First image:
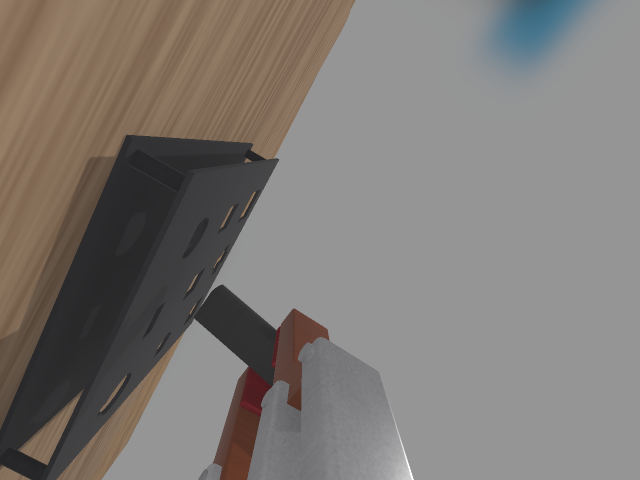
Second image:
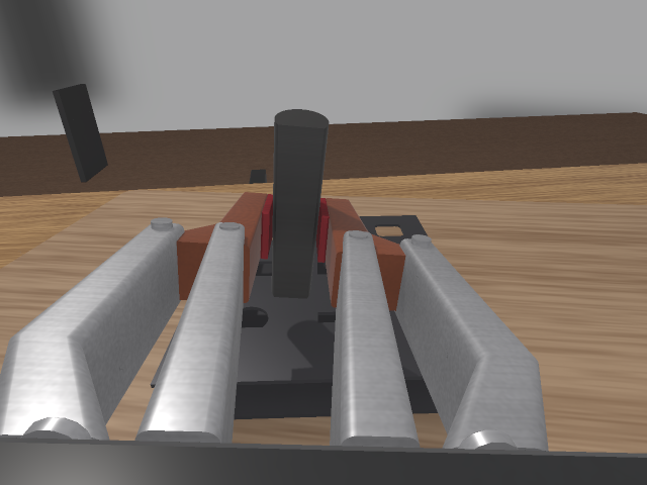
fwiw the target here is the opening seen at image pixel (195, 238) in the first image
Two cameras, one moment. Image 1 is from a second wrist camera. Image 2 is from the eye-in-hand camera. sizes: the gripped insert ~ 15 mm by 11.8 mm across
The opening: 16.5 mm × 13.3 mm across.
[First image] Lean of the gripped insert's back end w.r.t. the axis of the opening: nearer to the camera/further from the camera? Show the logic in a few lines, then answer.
If it were straight, the gripped insert would be seen about 84° from end-on
It's seen about 76° from end-on
Its back end leans 84 - 76 = 8° nearer to the camera, so its tip points further from the camera
Answer: Nearer

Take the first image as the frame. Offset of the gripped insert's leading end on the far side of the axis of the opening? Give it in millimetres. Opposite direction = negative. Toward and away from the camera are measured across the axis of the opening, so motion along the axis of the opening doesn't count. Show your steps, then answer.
The first image: tip at (208, 301), opening at (195, 238)
The second image: tip at (291, 289), opening at (247, 319)
Let g be the gap along the axis, d the offset away from the first image's camera, and s the offset downward in the first image
s ≈ 16.5 mm
In the first image it looks 15.1 mm out along the axis: 0.98 g + 0.2 d - 0.01 s = 15.1
In the second image it looks 17.6 mm across the axis (right is positive): 0.62 d + 0.79 s = 17.6
Solving: g = 14.1 mm, d = 7.4 mm
Answer: 7.4

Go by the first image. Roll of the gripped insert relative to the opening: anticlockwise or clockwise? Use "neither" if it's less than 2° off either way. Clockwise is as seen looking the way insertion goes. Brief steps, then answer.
Across its tip, its midline runs from (198, 316) to (220, 285)
Matched to the opening, that would run from (198, 316) to (220, 285)
So it's rolled about 0°
Answer: neither

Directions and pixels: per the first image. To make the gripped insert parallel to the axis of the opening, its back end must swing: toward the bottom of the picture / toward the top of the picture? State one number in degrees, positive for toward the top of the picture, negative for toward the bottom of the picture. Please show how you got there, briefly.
Tip at (208, 301)
20 mm back along its center line: (251, 338)
If it were straight, that would be at (258, 328)
The difference has a component of 11.2 px toward the bottom of the picture
At about 2.96 px/mm, that's 11.2 / 2.96 = 3.8 mm
Its back end leans asin(3.8 / 20) = 11° that way, so its tip points toward the top of the picture
Answer: 11

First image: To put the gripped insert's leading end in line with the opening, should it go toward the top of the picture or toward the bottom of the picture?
Up

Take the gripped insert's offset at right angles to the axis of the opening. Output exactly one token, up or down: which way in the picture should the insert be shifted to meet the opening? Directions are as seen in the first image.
up
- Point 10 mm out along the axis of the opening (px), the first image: (221, 252)
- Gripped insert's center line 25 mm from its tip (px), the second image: (294, 240)
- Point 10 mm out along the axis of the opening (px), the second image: (245, 299)
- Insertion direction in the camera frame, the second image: [0.01, 0.88, 0.47]
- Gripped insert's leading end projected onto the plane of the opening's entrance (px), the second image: (292, 318)
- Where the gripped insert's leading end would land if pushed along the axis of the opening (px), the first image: (173, 281)

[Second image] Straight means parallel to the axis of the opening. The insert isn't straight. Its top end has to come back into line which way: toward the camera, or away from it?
away

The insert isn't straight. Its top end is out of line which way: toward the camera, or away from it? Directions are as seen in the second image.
toward
